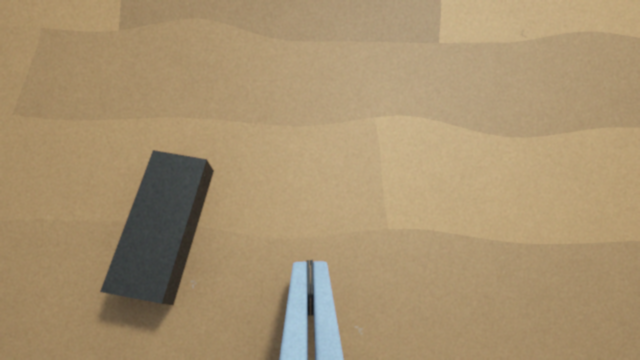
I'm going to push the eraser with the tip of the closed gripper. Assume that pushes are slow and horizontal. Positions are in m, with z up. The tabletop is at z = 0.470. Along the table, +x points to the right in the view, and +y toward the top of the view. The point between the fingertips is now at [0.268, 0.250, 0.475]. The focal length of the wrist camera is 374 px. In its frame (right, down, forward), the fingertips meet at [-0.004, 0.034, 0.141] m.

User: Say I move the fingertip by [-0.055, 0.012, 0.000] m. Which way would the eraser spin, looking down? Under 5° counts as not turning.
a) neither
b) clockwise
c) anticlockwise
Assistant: b
